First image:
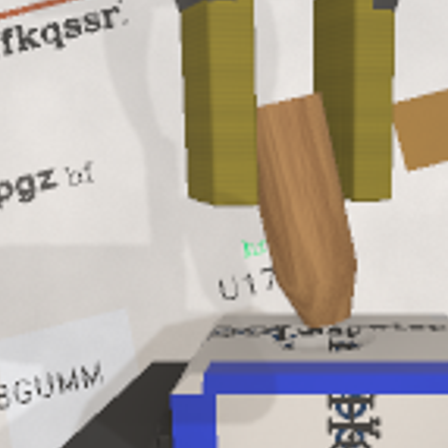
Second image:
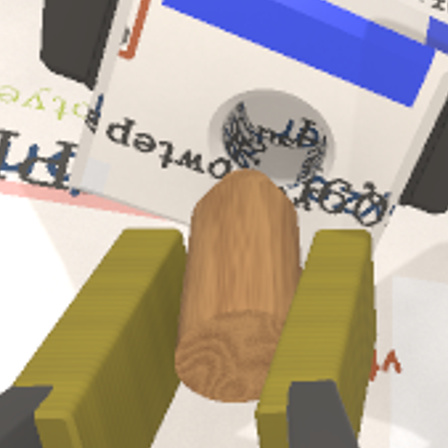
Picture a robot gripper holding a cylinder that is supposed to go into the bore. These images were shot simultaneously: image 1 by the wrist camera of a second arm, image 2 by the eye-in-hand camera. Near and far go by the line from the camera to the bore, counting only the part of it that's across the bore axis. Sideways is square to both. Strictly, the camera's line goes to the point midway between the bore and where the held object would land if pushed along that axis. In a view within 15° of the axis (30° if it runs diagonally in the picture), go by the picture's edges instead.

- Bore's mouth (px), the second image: (272, 146)
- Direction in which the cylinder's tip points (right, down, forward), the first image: [0.22, 0.93, 0.29]
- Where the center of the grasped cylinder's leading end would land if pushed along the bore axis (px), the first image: (327, 325)
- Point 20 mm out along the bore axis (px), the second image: (239, 211)
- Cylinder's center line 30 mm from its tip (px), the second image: (243, 313)
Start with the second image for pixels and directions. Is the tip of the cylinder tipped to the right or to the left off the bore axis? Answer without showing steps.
Left
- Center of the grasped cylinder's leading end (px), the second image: (246, 191)
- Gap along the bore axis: 1 mm
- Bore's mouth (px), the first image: (321, 337)
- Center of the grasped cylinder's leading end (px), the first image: (327, 319)
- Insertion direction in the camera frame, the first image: [0.00, 0.97, 0.26]
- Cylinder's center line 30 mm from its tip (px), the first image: (289, 152)
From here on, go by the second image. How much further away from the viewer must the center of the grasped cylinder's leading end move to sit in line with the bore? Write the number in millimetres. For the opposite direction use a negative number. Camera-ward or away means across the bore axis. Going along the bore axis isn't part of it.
-9
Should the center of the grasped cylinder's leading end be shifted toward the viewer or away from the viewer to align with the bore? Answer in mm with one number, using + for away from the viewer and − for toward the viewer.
-9
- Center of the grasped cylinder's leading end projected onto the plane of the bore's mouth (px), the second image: (248, 188)
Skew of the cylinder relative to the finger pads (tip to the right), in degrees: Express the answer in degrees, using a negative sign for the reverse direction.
-12.4
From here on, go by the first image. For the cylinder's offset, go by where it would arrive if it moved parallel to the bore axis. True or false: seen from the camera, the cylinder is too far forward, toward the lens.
False
